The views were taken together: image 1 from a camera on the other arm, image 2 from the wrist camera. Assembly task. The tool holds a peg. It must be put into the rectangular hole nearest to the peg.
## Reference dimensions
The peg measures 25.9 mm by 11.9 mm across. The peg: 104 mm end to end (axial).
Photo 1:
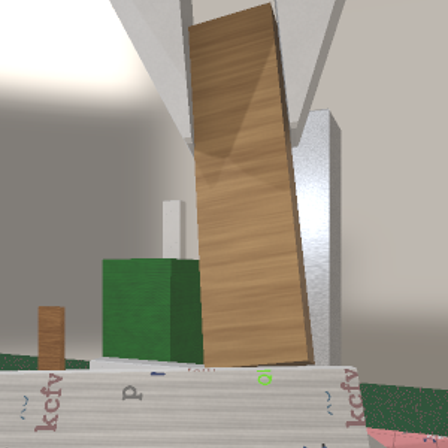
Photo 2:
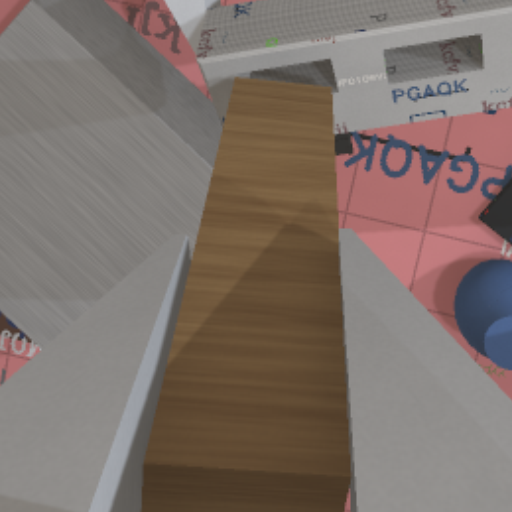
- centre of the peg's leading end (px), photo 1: [260, 367]
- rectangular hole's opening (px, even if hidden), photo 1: [253, 382]
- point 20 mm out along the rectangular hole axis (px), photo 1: [249, 308]
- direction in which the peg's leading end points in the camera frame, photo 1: [0.05, 0.96, -0.29]
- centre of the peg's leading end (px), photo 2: [281, 101]
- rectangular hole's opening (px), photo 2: [287, 83]
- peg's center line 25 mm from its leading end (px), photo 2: [276, 153]
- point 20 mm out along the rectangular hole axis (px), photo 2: [285, 136]
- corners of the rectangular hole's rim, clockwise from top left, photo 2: [234, 74], [330, 58], [338, 92], [246, 107]
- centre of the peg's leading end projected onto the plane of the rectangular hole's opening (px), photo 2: [281, 90]
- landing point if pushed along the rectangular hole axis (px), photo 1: [261, 384]
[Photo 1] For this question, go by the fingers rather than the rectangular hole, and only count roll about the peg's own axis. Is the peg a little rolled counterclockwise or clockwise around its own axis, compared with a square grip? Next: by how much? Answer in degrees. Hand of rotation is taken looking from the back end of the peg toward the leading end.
clockwise, 9 degrees
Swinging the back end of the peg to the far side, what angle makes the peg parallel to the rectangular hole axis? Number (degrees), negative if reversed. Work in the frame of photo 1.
+13
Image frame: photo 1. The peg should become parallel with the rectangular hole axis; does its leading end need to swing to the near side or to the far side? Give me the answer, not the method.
near side
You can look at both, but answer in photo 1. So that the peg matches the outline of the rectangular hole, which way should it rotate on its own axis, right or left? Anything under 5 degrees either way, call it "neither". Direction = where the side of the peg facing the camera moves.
right
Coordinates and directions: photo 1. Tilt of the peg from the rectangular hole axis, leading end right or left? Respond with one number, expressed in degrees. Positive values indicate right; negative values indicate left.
+1
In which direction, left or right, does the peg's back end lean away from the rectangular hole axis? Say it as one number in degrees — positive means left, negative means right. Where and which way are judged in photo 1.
+1
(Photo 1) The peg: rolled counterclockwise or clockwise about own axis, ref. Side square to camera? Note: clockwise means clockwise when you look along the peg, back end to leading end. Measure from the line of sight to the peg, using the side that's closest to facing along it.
clockwise
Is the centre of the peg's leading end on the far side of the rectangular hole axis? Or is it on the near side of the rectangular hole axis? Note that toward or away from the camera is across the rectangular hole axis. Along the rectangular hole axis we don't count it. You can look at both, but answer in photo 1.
far side
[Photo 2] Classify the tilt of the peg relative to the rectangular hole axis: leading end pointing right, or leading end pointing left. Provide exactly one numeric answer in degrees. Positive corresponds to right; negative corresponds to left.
+1
